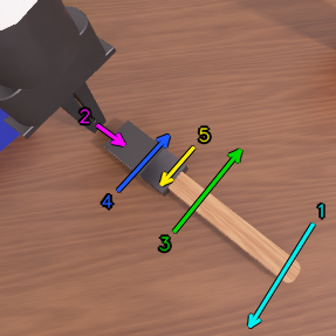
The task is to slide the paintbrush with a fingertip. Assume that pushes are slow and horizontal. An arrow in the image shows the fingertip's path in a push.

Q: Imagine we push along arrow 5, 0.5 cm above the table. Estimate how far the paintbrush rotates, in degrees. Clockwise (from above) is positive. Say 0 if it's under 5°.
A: -17
